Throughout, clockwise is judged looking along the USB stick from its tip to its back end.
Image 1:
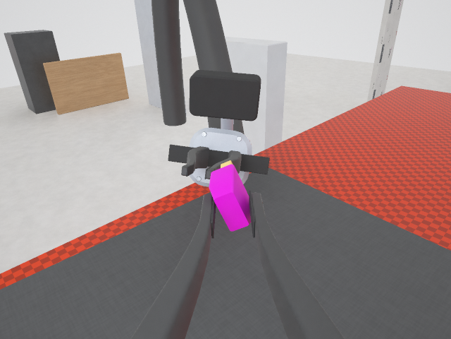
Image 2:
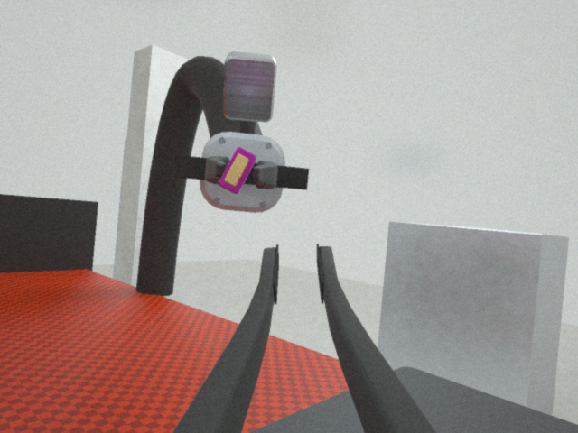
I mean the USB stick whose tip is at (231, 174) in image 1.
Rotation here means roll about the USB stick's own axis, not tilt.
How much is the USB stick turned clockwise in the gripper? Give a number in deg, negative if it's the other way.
23

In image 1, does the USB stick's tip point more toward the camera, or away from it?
away

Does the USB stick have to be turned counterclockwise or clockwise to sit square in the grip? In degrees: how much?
counterclockwise, 23°

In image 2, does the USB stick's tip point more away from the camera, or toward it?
toward
